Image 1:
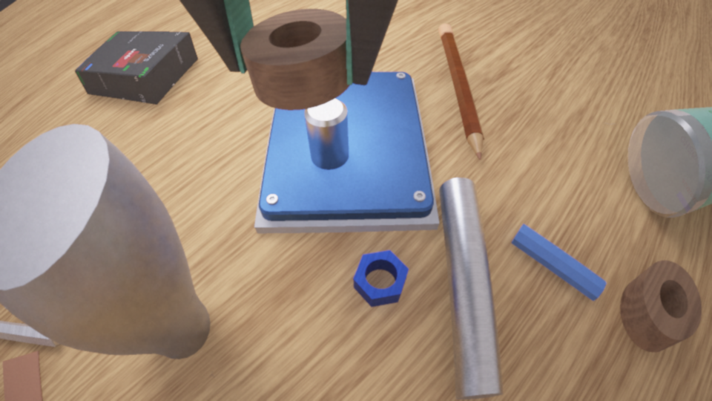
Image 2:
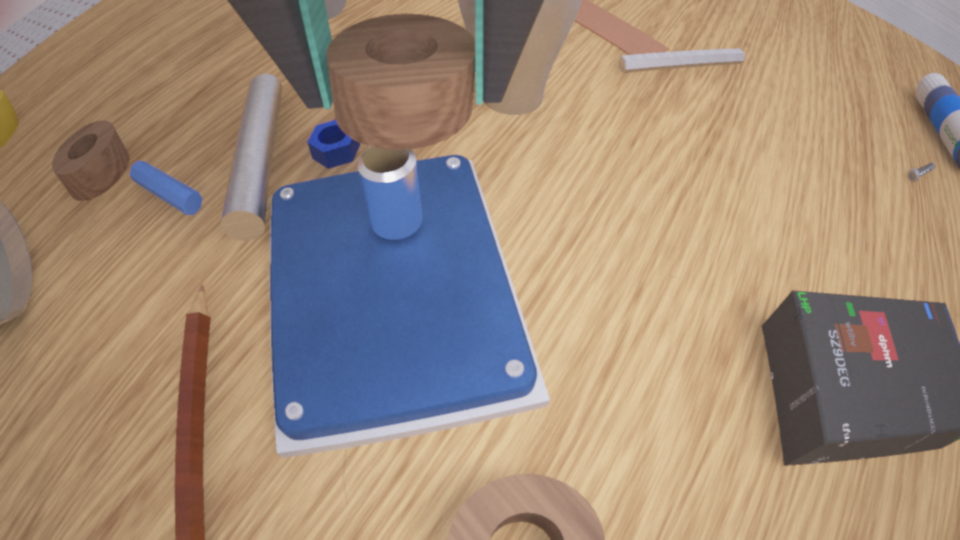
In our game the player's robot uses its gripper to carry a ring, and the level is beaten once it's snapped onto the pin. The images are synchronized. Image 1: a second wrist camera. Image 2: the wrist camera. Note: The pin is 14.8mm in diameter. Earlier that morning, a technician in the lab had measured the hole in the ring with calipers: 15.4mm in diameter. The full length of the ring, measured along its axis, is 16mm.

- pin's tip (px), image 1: (325, 108)
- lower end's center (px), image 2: (403, 105)

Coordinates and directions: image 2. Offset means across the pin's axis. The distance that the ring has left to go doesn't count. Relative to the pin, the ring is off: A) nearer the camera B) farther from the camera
B

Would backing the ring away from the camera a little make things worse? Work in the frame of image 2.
Yes
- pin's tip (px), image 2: (385, 156)

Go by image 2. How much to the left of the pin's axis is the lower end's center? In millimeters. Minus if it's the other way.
-5.8

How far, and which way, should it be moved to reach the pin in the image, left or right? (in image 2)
5.8 mm left
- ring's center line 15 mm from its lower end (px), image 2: (401, 50)
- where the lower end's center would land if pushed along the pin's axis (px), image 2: (408, 150)
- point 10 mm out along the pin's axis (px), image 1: (323, 85)
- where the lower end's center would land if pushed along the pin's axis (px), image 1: (308, 110)
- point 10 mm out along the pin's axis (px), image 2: (381, 126)
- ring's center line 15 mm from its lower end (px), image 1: (295, 37)
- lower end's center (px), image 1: (303, 77)

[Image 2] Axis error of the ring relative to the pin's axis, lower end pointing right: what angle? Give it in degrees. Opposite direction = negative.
-3

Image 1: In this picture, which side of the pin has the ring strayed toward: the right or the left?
It has strayed toward the left.
